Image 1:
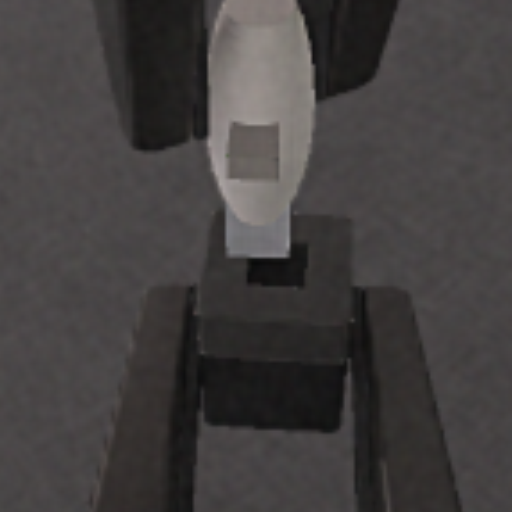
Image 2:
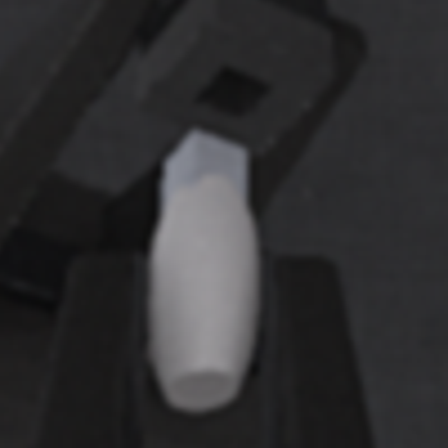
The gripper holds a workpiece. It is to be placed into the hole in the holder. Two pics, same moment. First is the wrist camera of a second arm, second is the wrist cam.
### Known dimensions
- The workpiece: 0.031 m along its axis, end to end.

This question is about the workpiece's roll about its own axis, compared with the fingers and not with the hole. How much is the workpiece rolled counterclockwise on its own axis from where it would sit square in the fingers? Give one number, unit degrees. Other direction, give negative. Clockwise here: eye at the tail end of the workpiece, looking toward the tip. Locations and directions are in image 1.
-30
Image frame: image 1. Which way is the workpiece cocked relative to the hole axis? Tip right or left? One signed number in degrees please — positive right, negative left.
0
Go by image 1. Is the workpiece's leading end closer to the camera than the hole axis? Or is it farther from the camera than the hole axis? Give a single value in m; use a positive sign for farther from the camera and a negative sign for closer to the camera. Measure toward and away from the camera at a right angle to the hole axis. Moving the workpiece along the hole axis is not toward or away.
-0.003
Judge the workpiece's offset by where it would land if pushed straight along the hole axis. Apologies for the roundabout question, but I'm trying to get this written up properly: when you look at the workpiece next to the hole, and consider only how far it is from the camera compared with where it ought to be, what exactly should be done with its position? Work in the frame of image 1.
Move it farther from the camera
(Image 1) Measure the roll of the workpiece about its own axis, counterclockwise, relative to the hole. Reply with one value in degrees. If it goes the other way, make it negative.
1
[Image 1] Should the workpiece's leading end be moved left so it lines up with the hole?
No
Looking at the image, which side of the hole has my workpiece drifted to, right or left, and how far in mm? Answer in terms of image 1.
Left, 2 mm
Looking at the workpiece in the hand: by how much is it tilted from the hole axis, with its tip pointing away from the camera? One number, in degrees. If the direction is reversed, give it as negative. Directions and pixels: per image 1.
0
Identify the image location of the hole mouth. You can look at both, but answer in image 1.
[278, 263]
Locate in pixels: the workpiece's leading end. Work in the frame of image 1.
[259, 236]
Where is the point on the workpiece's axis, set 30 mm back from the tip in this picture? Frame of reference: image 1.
[259, 14]
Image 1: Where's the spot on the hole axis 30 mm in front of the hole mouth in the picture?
[281, 63]
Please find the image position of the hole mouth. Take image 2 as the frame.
[234, 94]
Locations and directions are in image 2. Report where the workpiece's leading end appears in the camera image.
[205, 155]
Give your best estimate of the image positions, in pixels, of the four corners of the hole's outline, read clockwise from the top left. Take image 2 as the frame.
[225, 65], [275, 87], [243, 121], [194, 100]
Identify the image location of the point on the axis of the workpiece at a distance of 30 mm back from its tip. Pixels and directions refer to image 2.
[202, 378]
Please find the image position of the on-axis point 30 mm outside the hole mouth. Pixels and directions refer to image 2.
[236, 302]
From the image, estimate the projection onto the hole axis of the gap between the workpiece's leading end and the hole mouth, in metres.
0.008 m
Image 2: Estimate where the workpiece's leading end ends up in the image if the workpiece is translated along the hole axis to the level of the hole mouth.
[206, 104]
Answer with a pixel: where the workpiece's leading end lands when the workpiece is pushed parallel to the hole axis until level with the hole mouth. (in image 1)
[259, 283]
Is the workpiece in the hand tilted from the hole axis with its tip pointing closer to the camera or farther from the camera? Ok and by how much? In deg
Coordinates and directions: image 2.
0 deg
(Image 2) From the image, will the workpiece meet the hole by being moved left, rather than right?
No
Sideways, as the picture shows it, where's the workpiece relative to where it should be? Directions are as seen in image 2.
Too far left
